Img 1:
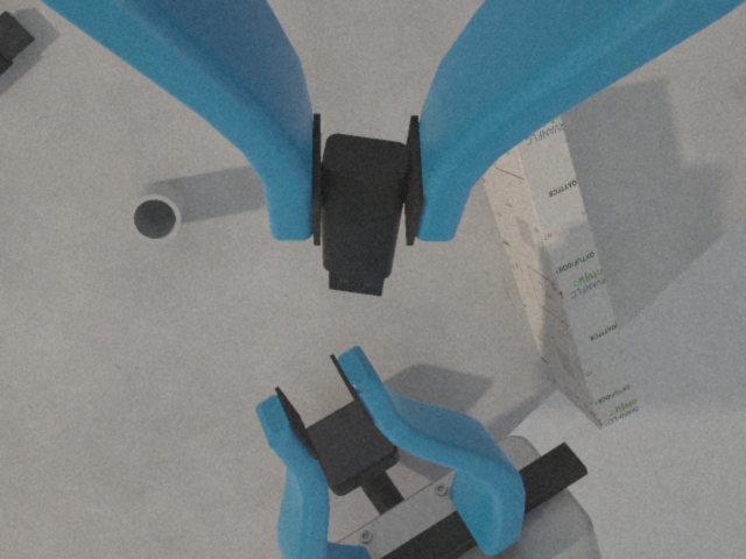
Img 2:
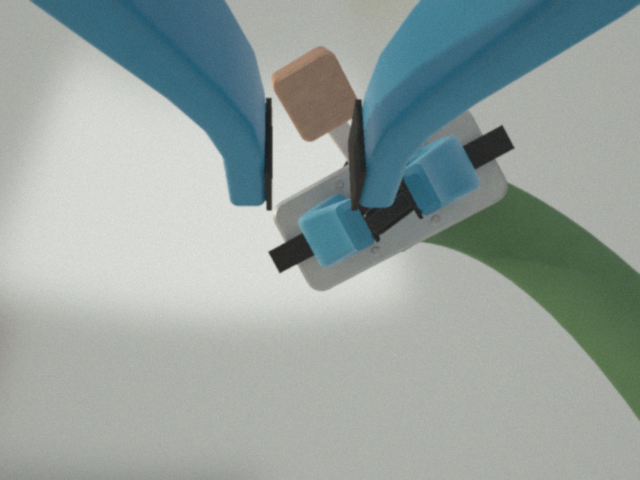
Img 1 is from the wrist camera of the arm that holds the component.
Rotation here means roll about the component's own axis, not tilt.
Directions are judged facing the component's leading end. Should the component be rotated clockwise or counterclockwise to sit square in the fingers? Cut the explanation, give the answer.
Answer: clockwise
